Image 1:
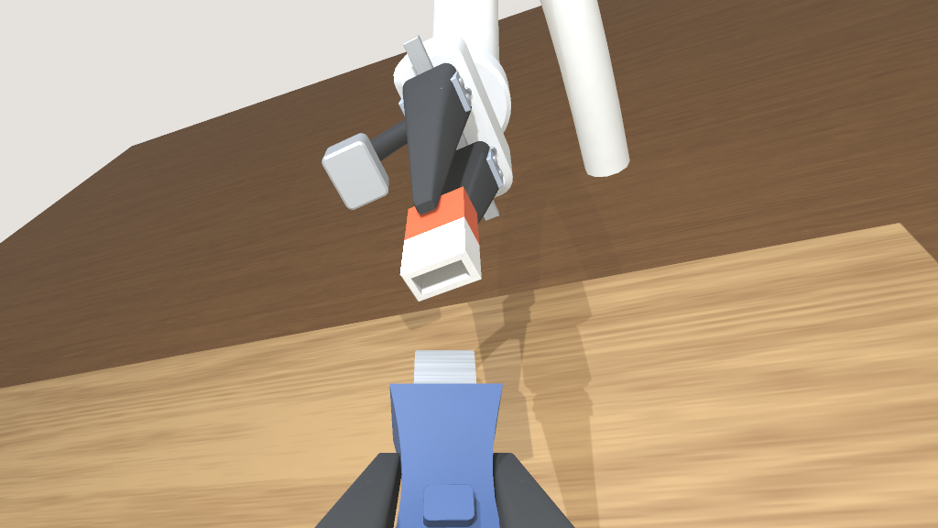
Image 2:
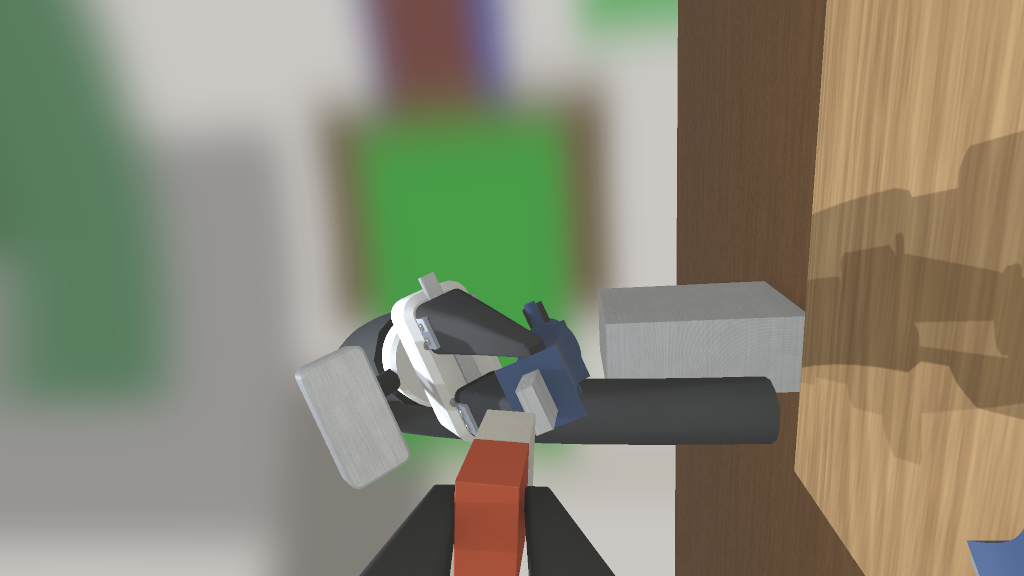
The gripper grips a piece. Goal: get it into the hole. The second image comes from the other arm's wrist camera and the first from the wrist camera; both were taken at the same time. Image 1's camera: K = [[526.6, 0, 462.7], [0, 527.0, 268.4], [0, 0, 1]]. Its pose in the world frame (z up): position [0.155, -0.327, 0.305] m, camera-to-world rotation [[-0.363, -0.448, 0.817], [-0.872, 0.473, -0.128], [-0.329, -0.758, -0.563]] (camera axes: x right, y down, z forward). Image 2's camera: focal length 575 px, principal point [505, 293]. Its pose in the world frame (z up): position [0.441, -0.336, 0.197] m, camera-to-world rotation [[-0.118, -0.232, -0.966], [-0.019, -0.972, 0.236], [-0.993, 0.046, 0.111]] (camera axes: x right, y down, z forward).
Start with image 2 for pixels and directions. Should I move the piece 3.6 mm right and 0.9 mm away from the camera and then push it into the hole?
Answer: No. That move goes the wrong way. Tilt the piece's back end 2 degrees left, pivoting on its leading end. Roll it 27 degrees counterclockwise, as seen from its back end. Shift the piece 3.6 mm left and 0.9 mm away from the camera. Then push it straight in.
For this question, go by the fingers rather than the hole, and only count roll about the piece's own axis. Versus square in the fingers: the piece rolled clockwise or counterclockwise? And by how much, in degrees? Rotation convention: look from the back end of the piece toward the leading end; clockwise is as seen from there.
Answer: clockwise, 1 degree
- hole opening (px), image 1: [440, 277]
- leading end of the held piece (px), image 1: [444, 357]
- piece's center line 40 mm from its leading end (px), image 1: [446, 503]
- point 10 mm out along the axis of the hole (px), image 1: [440, 299]
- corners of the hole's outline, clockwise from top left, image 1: [410, 278], [461, 259], [471, 276], [421, 294]
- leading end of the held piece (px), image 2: [534, 411]
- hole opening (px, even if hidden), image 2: [510, 451]
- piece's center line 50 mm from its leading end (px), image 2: [549, 367]
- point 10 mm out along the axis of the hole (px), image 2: [514, 436]
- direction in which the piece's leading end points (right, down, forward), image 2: [-0.17, 0.14, -0.98]
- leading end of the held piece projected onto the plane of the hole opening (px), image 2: [524, 452]
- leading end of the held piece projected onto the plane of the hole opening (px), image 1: [445, 286]
